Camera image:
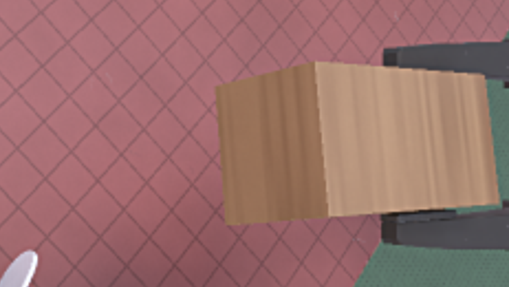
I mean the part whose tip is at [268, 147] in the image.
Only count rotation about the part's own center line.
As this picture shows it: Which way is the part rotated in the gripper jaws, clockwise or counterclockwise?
Counterclockwise

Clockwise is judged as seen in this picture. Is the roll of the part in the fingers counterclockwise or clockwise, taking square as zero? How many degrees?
8° counterclockwise

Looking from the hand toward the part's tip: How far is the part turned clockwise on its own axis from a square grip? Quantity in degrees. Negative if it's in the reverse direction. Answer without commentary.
+8

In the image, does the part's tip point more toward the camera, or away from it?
Toward
